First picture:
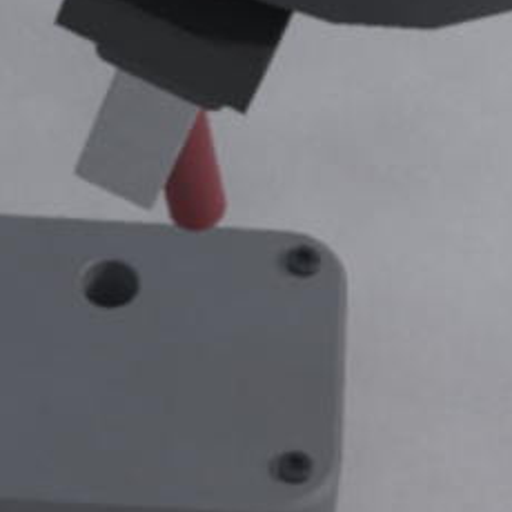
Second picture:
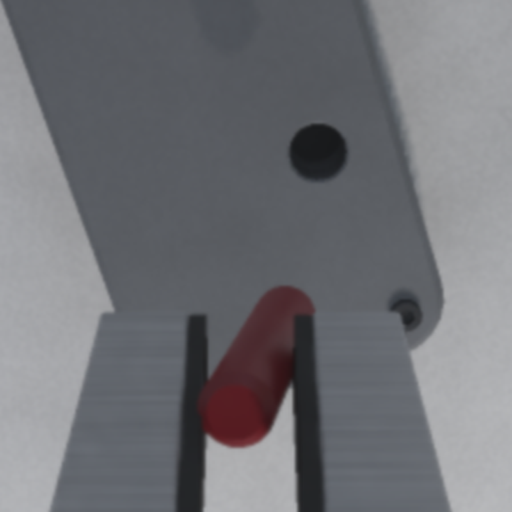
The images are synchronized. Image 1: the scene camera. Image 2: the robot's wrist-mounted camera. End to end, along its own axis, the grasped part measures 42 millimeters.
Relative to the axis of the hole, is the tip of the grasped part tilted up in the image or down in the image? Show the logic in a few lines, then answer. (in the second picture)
Tip at [286, 314]
30 mm back along its center line: [252, 378]
If it were straight, that would be at [293, 416]
The difference has a component of 36.0 px up in the image
At about 10.37 px/mm, that's 36.0 / 10.37 = 3.5 mm
Its back end leans asin(3.5 / 30) = 7° that way, so its tip points down in the image
Answer: down
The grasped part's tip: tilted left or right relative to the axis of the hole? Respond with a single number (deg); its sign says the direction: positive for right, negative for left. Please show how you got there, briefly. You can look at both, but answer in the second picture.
Tip at [286, 314]
30 mm back along its center line: [252, 378]
If it were straight, that would be at [293, 416]
The difference has a component of 40.7 px left
At about 11.1 px/mm, that's 40.7 / 11.1 = 3.7 mm
Its back end leans asin(3.7 / 30) = 7° that way, so its tip points right
Answer: 7
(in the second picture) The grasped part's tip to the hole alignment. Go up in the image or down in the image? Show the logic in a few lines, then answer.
Tip at [286, 314], hole at [318, 152]
Gap along the axis ≈ 26.2 mm
Pushed straight in, it lands at [281, 249]
Its miss has a component of 96.8 px down in the image
Scale that way ≈ 7.97 px/mm
Offset = 96.8 / 7.97 = 12.1 mm
Answer: up
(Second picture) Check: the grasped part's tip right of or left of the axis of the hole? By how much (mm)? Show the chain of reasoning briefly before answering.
Tip at [286, 314], hole at [318, 152]
Gap along the axis ≈ 26.2 mm
Pushed straight in, it lands at [281, 249]
Its miss has a component of 35.5 px left
Scale that way ≈ 8.16 px/mm
Offset = 35.5 / 8.16 = 4.4 mm
Answer: 4.4 mm left
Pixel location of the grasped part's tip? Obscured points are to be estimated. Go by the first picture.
[198, 210]
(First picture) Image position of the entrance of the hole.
[109, 282]
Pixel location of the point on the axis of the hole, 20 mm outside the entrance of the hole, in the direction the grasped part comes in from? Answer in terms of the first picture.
[110, 182]
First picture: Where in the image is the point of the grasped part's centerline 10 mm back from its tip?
[187, 162]
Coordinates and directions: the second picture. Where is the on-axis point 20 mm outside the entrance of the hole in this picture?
[325, 190]
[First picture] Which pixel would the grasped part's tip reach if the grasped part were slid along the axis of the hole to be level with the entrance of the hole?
[191, 341]
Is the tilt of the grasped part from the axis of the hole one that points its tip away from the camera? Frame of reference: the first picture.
yes
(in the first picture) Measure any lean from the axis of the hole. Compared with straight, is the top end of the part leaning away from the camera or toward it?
Toward
